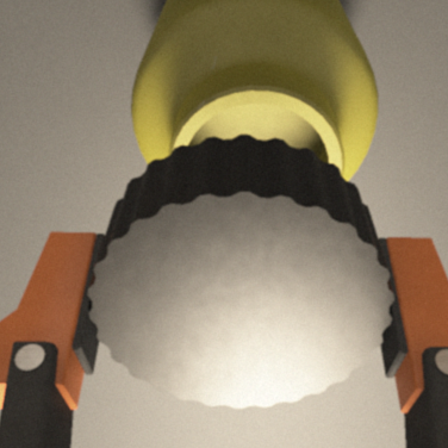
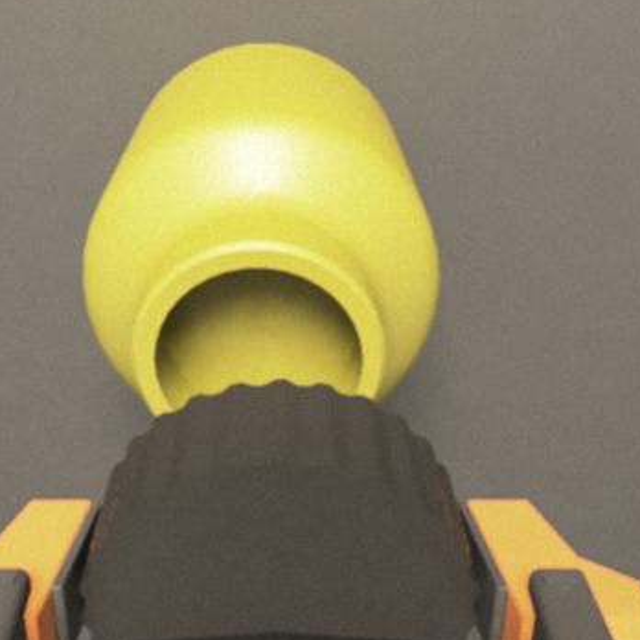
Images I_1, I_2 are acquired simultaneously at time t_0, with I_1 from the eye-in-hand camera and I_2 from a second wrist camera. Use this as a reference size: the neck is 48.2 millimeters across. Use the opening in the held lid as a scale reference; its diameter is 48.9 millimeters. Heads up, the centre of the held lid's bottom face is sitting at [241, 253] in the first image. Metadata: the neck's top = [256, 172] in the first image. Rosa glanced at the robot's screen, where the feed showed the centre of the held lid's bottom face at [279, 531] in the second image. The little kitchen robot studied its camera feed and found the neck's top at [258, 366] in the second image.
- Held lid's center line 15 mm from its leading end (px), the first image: [241, 305]
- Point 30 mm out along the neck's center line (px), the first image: [258, 240]
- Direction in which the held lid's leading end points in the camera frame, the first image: [0.00, -0.62, 0.78]
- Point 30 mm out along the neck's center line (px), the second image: [254, 459]
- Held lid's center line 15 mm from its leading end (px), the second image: [279, 602]
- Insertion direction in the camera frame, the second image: [0.00, -0.60, 0.80]
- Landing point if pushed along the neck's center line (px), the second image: [279, 390]
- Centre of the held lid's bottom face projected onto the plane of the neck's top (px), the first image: [242, 154]

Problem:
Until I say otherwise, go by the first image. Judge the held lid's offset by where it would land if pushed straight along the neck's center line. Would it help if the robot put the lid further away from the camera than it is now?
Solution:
Yes
